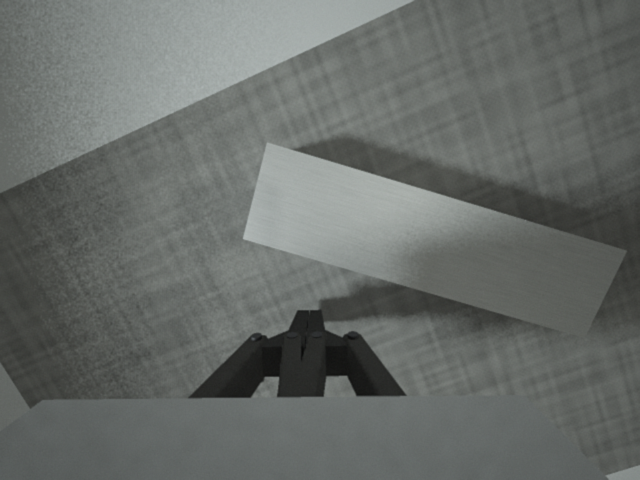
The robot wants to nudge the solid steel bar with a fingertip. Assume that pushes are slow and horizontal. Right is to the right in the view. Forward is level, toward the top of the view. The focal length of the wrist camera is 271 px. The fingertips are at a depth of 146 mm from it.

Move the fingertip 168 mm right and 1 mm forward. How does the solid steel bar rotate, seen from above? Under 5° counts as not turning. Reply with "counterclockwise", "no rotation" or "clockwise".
no rotation

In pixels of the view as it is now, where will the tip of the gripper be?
[628, 322]
